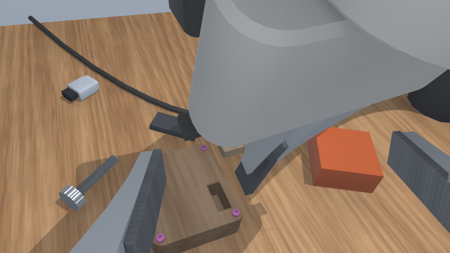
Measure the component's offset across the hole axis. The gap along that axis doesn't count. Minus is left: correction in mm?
-16.0 mm
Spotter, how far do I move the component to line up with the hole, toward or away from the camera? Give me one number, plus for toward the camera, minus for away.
+6.7 mm
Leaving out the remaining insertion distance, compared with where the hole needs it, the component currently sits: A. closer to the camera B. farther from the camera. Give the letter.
B
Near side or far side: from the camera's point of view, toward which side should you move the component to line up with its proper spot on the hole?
Near side
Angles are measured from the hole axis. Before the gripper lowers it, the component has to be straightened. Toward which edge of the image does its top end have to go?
Left
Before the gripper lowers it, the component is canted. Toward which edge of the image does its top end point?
Right
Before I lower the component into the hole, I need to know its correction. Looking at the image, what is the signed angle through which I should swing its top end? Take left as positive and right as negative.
12°
